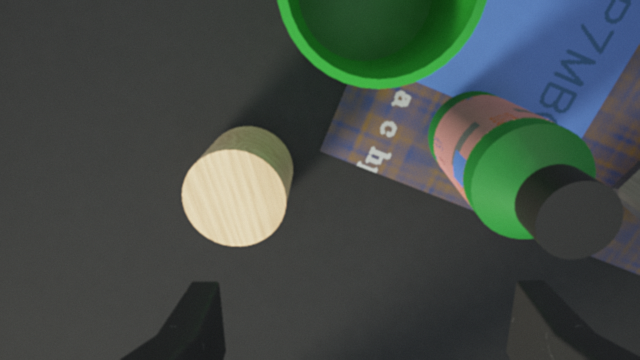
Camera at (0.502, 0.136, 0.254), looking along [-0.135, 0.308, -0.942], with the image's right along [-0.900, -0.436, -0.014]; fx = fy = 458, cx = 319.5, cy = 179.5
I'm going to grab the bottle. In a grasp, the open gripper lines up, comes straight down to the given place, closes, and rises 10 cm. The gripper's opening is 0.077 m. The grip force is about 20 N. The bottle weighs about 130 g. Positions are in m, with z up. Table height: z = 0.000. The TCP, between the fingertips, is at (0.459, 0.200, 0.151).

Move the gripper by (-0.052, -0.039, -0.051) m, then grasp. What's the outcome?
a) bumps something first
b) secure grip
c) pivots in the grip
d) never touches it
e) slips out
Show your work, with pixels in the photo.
Open fingertips: (425, 204) and (639, 203)
Their height above the table: 0.100 m
Way in: clear.
The fingers overlap it by 0.018 m from their tips.
Width at the pads: 0.029 m
Once gripped, the pads press on it about 20° from head-on.
Weight: about 130 g
Center of mass: (503, 160), 0.001 m horizontally from the middle of where it's gripped
The pads can hold that.
Answer: b

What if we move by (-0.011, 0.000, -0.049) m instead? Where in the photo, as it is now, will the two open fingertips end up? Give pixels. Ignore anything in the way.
(279, 248) and (486, 247)

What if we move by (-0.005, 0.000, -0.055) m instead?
(265, 234) and (467, 232)

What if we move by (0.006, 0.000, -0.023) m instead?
(221, 265) and (467, 264)

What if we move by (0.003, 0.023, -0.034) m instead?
(210, 304) and (429, 303)

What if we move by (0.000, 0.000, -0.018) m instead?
(235, 282) and (488, 281)
